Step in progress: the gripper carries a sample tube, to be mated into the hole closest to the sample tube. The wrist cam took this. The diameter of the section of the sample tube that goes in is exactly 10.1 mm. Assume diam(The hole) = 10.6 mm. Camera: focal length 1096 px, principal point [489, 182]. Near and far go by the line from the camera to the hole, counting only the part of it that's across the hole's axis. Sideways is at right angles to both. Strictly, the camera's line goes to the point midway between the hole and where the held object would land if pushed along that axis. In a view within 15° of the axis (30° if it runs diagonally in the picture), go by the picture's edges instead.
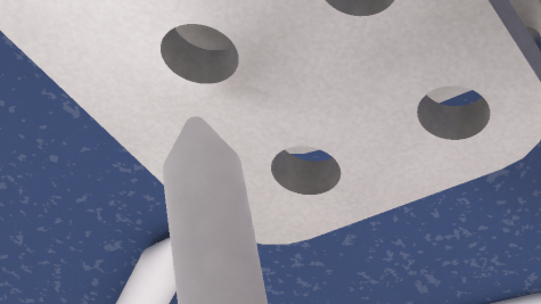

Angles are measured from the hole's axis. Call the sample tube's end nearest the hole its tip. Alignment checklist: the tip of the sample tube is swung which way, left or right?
left

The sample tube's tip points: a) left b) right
a

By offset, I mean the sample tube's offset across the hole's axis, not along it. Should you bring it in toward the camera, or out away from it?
In toward the camera

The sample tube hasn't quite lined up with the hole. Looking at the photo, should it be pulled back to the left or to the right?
It should be pulled back to the left.

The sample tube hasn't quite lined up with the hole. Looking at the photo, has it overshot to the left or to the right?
It has overshot to the right.
